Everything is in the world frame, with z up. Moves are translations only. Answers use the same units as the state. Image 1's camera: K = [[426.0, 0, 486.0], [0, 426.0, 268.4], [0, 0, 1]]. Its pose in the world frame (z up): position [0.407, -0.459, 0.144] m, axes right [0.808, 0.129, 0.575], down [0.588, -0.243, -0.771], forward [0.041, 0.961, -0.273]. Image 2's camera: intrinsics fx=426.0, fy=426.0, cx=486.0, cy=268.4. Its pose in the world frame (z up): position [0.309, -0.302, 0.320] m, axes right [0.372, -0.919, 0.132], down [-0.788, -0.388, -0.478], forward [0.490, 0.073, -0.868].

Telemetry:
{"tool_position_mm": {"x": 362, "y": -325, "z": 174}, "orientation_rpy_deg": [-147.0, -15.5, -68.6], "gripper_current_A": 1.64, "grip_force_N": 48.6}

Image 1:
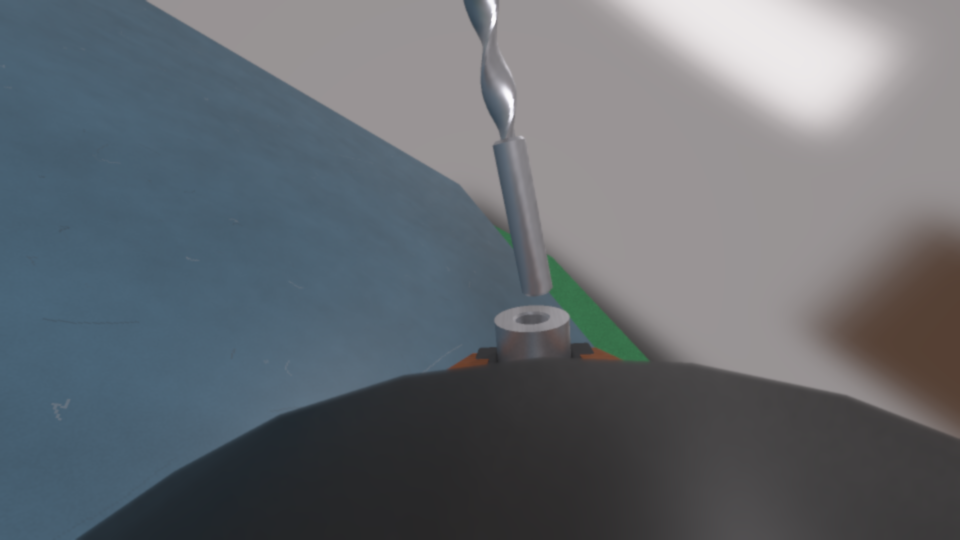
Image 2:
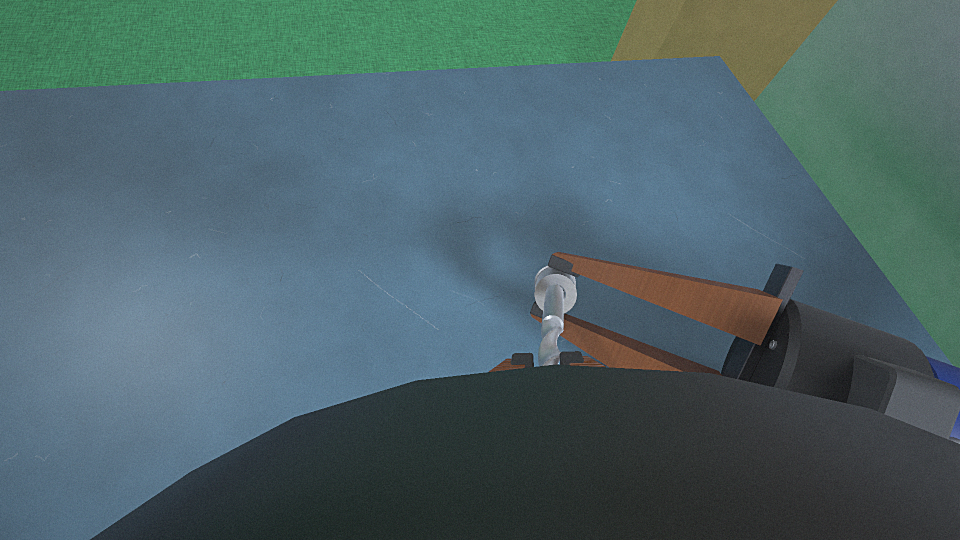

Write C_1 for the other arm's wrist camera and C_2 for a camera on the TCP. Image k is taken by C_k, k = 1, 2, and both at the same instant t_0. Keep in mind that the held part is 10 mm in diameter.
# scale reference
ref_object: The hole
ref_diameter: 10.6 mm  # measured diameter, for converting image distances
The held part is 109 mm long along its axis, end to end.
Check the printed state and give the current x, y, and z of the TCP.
{"x": 362, "y": -325, "z": 174}
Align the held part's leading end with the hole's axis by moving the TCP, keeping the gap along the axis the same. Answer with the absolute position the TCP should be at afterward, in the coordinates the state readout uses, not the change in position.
{"x": 360, "y": -327, "z": 172}
